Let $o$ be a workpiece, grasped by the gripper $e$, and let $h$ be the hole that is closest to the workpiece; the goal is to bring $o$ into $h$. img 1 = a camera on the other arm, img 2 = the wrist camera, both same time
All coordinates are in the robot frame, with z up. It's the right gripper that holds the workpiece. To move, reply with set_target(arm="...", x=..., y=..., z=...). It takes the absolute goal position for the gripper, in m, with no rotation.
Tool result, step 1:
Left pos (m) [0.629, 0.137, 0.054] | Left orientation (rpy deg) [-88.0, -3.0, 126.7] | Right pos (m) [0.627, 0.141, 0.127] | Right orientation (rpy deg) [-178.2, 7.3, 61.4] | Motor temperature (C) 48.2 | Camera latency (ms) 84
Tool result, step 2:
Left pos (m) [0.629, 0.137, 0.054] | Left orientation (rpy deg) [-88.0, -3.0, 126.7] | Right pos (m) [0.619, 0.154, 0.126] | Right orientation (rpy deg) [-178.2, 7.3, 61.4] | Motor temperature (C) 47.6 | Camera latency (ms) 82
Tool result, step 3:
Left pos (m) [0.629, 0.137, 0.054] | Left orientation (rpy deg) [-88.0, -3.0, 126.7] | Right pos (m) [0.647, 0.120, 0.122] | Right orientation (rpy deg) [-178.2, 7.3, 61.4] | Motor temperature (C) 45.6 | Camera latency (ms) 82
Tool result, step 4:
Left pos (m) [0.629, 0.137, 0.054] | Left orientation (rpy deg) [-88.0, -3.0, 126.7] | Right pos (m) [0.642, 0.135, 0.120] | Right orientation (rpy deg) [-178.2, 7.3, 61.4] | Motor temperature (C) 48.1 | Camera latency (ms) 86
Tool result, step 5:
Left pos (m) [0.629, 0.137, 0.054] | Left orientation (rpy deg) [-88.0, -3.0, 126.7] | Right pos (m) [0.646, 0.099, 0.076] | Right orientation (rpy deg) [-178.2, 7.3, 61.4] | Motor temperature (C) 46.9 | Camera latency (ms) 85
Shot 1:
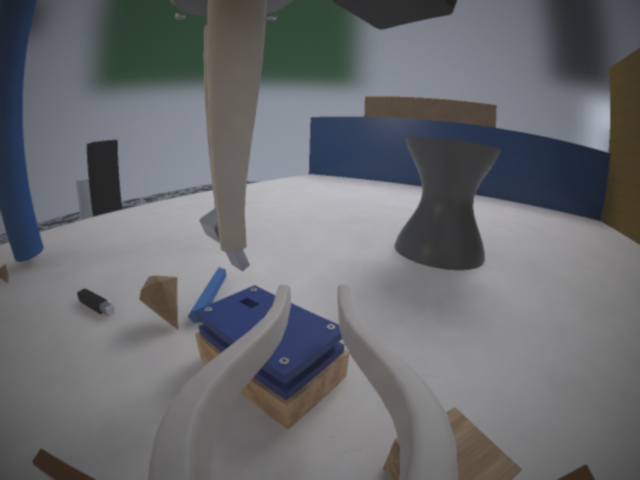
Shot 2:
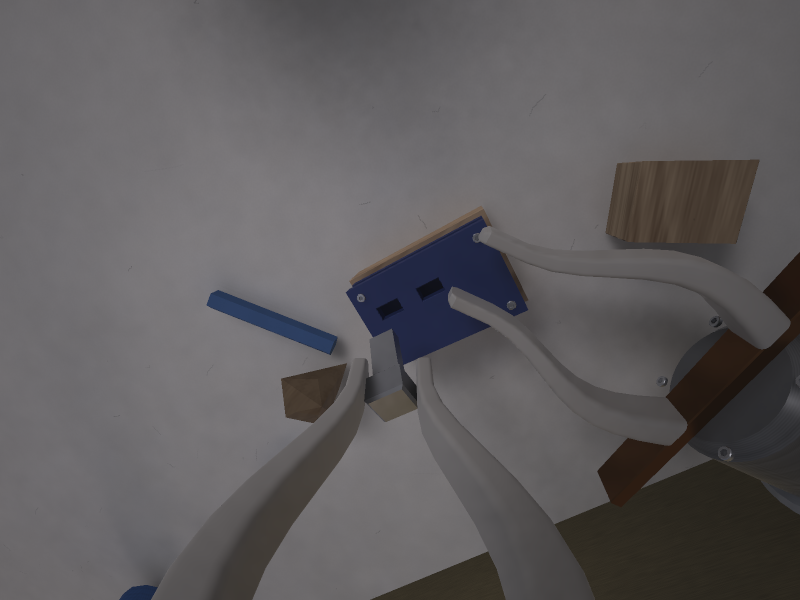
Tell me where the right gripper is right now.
[0.646, 0.099, 0.076]
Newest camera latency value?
85 ms
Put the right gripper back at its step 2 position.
set_target(arm="right", x=0.619, y=0.154, z=0.126)
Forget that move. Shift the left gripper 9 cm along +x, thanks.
set_target(arm="left", x=0.719, y=0.137, z=0.054)
